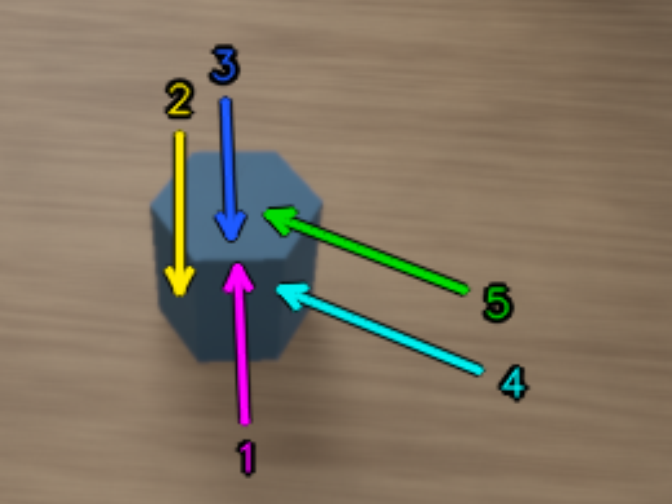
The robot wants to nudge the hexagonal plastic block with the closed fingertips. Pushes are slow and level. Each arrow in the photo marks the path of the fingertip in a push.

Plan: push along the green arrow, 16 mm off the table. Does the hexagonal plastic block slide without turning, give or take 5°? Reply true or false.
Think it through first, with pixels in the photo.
The push goes from (464, 290) to (269, 214).
In the photo, it goes mostly left.
The center of mass is at (236, 258). Projected to the push's height, it's at (236, 264).
The push's line passes above the center of mass.
Pushing left, above the center of mass, turns it counterclockwise.
Answer: false
